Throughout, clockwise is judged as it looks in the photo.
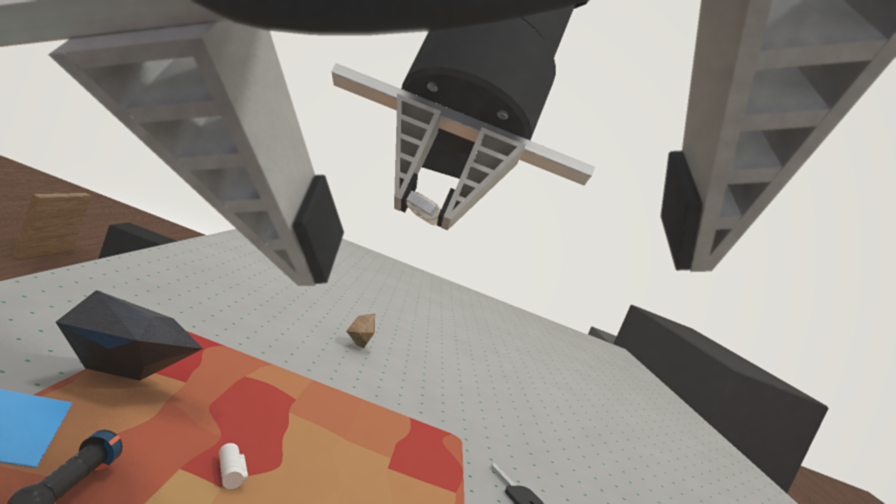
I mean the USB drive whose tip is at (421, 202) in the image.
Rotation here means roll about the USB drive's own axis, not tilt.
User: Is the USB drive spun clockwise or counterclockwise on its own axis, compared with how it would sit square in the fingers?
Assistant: clockwise
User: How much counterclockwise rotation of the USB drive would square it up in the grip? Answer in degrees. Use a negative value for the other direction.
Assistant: 10
